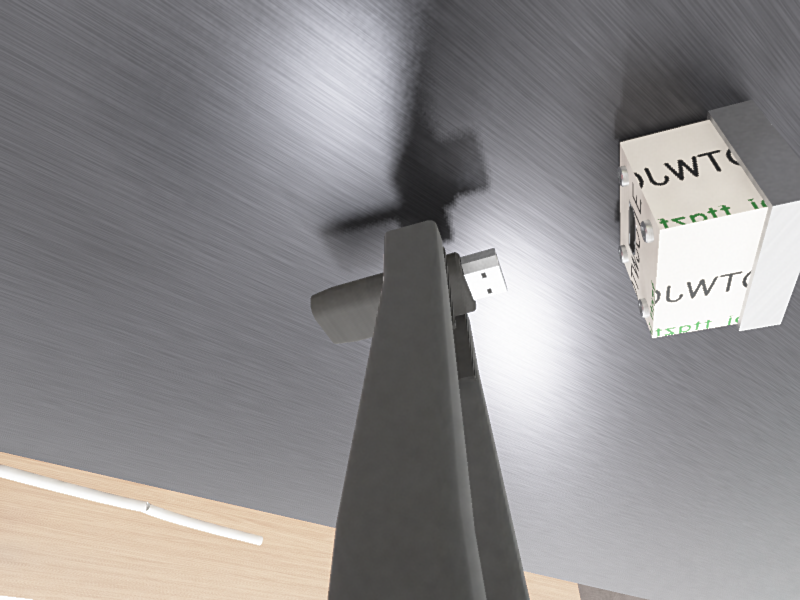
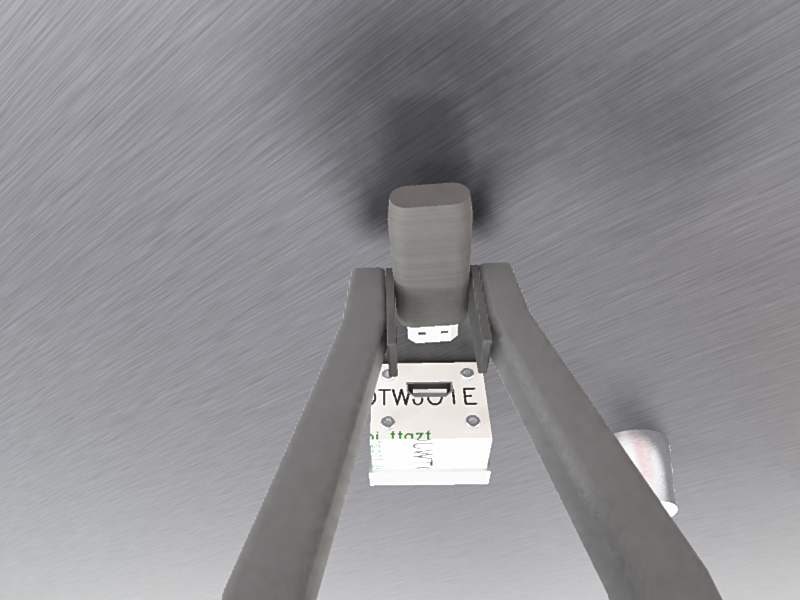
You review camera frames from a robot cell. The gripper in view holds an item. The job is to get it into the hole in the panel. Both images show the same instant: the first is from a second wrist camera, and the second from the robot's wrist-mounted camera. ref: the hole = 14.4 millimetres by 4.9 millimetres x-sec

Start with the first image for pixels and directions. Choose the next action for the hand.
Swing the item's tail end 3.2 deg toward the top of the picture, pivoting on its tip. Shift the item 3.2 mm toward the top of the picture and 2.8 mm further from the camera. Then push it straight in.
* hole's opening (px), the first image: (632, 231)
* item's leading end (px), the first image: (502, 272)
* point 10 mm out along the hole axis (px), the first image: (589, 240)
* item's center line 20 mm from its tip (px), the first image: (426, 292)
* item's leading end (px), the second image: (432, 336)
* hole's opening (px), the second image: (429, 389)
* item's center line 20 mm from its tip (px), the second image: (431, 287)
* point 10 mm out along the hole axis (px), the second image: (430, 371)
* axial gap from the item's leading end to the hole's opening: 32.4 mm
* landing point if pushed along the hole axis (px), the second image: (430, 400)
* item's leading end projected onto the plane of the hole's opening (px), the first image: (637, 244)
